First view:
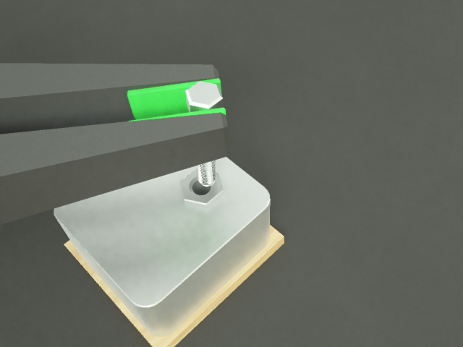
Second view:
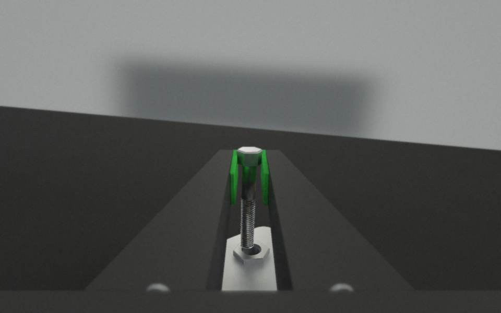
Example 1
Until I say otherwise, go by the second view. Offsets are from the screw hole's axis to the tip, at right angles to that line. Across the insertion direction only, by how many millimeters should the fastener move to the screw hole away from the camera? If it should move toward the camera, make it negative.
-3 mm
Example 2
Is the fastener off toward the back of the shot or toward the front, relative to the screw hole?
Toward the back
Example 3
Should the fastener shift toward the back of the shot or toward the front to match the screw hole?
Toward the front
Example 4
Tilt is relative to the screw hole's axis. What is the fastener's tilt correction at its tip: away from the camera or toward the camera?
The tip needs 4° away from the camera.
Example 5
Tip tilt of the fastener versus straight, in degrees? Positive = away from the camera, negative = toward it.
-4°
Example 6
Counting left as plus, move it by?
-3 mm
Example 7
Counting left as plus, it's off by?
3 mm
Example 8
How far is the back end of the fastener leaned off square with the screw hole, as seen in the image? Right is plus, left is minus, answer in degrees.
2°
